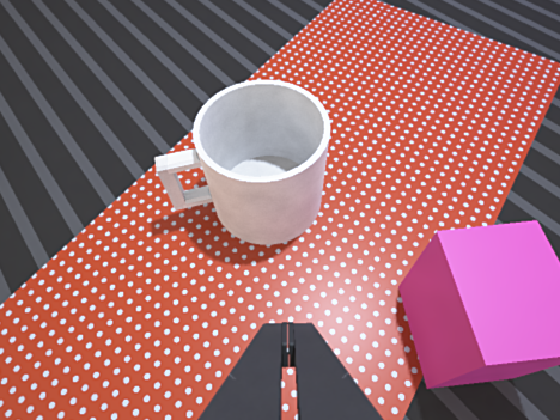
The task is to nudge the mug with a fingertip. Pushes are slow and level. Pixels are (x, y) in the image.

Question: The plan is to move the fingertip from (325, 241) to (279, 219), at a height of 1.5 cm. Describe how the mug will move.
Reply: It slides, and turns clockwise by about 10° (seen from above).
